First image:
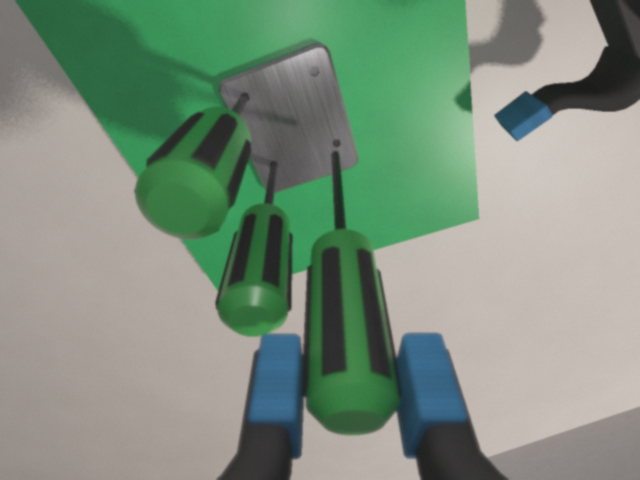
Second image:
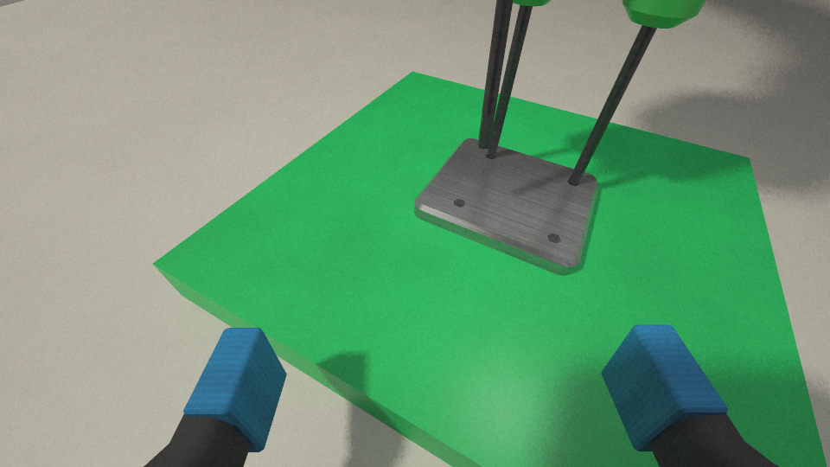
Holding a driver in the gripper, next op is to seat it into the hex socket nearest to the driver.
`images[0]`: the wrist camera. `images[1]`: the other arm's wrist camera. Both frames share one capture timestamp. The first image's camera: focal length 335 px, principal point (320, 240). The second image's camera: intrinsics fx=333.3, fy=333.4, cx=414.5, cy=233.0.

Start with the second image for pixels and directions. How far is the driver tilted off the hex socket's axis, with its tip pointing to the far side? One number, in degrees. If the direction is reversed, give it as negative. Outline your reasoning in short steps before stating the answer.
If it were straight, the driver would be seen about 58° from end-on
It's seen about 64° from end-on
Its rear end leans 64 - 58 = 6° to the far side, so its tip points to the near side
=> -6
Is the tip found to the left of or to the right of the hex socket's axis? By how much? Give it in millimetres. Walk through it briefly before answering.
Tip at (483, 147), hex socket at (459, 203)
Gap along the axis ≈ 22.0 mm
Pushed straight in, it lands at (471, 203)
Its miss has a component of 11.8 px right
Scale that way ≈ 3.0 px/mm
Offset = 11.8 / 3.0 = 3.9 mm
=> right, 3.9 mm
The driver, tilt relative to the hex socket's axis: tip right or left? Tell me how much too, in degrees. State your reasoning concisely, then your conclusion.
Tip at (483, 147)
30 mm back along its center line: (501, 25)
If it were straight, that would be at (508, 29)
The difference has a component of 7.7 px left
At about 4.53 px/mm, that's 7.7 / 4.53 = 1.7 mm
Its rear end leans asin(1.7 / 30) = 3° that way, so its tip points right
=> right, 3 degrees
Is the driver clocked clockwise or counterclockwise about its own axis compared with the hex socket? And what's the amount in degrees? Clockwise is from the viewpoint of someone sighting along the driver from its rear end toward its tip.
Unclear from this view: probably between 10 degrees clockwise and 20 degrees counterclockwise. A closer look or another angle would help.
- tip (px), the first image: (335, 154)
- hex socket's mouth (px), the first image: (336, 143)
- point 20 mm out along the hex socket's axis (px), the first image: (341, 159)
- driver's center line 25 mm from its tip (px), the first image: (337, 187)
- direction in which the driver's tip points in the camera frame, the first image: [0.00, -0.65, 0.76]
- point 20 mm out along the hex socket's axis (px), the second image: (468, 152)
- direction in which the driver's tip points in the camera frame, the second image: [0.00, 0.75, 0.66]
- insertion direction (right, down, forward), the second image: [-0.03, 0.67, 0.74]
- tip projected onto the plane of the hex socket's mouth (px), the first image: (330, 137)
